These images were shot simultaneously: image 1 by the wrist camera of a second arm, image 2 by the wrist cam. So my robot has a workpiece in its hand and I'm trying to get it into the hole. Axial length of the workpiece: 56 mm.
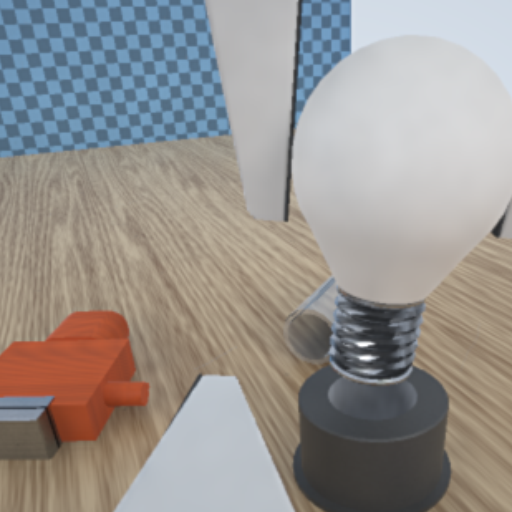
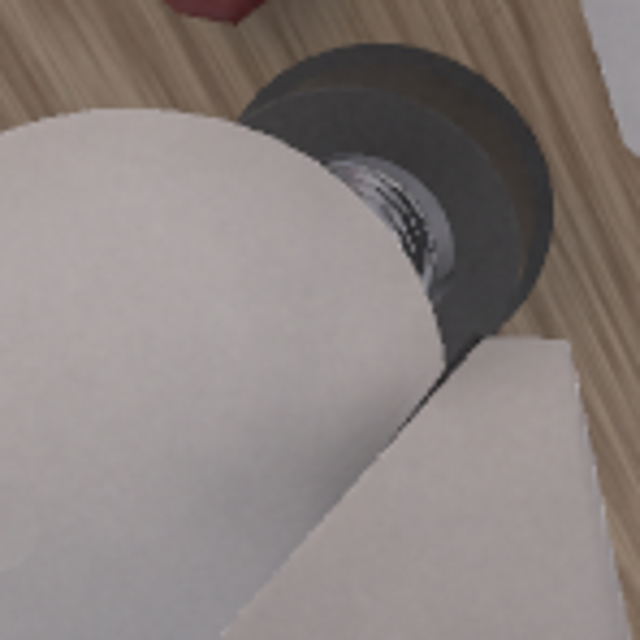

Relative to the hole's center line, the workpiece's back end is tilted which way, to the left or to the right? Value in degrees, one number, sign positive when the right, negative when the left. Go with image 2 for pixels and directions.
-7
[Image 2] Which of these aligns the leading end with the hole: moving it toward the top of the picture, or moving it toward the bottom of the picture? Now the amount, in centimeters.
Down, 0.2 cm
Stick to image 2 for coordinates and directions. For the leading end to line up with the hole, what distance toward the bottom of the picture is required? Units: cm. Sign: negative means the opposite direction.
0.2
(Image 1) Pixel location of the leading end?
[369, 365]
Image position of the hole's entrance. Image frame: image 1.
[372, 393]
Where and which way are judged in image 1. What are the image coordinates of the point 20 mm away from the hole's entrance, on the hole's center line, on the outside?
[374, 306]
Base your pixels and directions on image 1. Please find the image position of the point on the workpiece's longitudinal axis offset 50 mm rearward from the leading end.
[414, 84]
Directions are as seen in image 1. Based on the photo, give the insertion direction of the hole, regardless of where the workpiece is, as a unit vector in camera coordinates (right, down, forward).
[0.04, 0.87, 0.49]
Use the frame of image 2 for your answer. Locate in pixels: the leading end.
[345, 248]
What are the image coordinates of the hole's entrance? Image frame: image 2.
[354, 250]
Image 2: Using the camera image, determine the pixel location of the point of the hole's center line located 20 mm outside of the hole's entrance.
[306, 309]
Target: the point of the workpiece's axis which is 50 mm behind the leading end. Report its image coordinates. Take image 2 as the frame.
[53, 473]
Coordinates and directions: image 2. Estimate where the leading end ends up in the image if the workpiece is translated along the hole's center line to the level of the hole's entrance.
[363, 227]
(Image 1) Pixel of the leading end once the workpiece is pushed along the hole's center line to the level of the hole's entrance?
[369, 399]
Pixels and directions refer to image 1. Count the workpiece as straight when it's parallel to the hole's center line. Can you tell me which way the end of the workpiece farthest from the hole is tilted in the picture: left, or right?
Right
